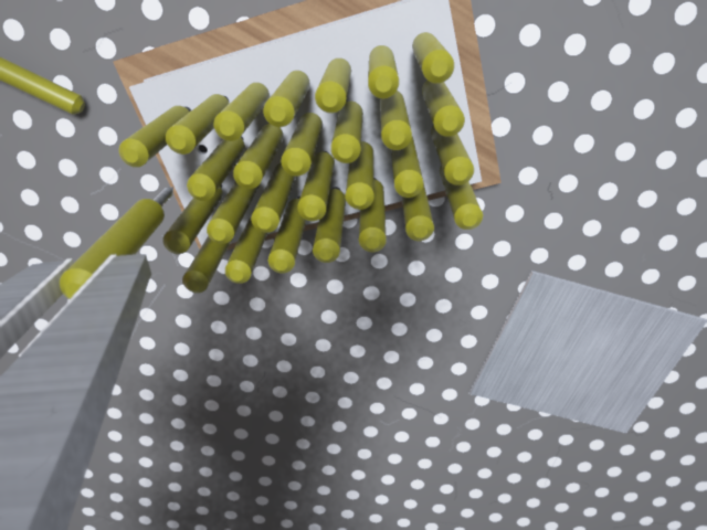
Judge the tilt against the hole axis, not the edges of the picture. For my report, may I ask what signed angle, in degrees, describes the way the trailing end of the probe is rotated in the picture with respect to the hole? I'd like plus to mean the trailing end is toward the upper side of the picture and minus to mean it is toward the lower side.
+2°

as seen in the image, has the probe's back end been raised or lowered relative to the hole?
it's been raised.

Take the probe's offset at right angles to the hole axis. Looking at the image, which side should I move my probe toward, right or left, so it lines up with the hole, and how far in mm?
Left, 2.2 mm

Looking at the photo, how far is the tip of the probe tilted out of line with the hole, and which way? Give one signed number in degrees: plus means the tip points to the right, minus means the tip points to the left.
-2°
